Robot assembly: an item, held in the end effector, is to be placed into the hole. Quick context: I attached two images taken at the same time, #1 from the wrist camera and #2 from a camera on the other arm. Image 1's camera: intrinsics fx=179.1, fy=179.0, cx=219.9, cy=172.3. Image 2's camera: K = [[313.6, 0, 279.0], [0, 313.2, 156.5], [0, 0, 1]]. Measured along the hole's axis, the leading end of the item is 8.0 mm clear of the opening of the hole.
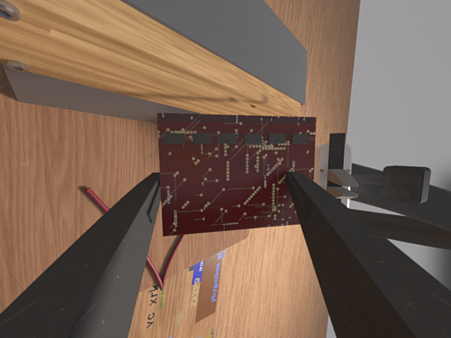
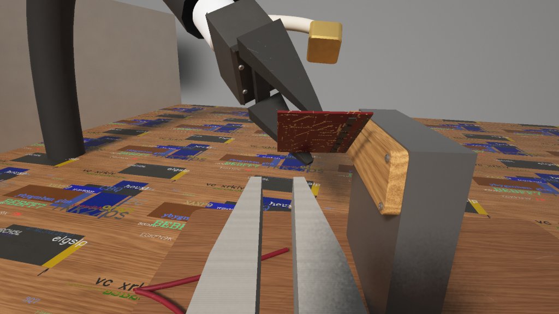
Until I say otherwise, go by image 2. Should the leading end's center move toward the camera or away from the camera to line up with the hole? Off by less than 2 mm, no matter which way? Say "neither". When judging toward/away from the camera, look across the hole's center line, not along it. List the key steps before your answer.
Image 2: leading end at (357, 136), hole at (359, 130)
Image 1: leading end at (242, 115), hole at (194, 84)
Let g be the gap along the axis, d the offset away from image 2's camera, and s the offset downward in image 2
s ≈ 4.3 mm
In image 2 it looks 1.4 mm out along the axis: 0.98 g + 0.21 d = 1.4
In image 1 it looks 26.0 mm across the axis (right is positive): -0.92 d - 0.39 s = 26.0
Solving: g = 7.9 mm, d = -30.1 mm
Answer: Away
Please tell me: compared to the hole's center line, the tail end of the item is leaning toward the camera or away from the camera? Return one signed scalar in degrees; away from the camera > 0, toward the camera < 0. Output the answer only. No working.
-2
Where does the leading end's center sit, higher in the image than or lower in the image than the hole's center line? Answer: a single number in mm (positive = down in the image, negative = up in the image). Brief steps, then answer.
Leading end at (357, 136), hole at (359, 130)
Gap along the axis ≈ 8.0 mm
Pushed straight in, it lands at (367, 136)
Its miss has a component of 5.1 px down in the image
Scale that way ≈ 1.18 px/mm
Offset = 5.1 / 1.18 = 4.3 mm
Answer: 4.3
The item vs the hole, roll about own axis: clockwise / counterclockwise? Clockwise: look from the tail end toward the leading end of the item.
Counterclockwise
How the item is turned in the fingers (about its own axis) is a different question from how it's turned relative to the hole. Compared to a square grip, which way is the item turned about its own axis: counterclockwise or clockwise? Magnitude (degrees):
9° clockwise
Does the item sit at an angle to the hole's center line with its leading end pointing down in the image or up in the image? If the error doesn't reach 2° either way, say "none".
none
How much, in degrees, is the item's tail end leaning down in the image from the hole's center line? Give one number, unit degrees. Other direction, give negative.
1
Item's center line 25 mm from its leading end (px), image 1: (242, 161)
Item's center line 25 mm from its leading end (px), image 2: (326, 135)
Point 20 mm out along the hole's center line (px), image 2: (336, 130)
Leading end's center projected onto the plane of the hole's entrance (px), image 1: (242, 100)
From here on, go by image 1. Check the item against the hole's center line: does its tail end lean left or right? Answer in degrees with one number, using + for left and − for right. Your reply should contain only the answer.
-1
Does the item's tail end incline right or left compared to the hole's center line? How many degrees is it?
1° right
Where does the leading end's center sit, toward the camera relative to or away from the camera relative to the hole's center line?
Away
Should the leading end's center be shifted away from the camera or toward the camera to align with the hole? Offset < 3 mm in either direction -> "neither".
Toward
